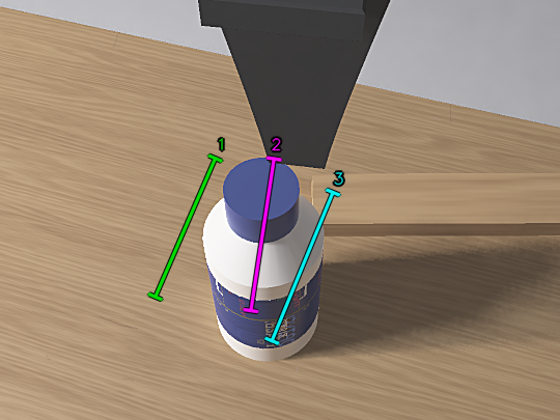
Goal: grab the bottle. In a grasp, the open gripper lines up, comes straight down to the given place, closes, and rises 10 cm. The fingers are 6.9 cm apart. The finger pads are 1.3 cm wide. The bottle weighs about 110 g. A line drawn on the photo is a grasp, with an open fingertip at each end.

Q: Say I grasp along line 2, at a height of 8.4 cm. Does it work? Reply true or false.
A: true
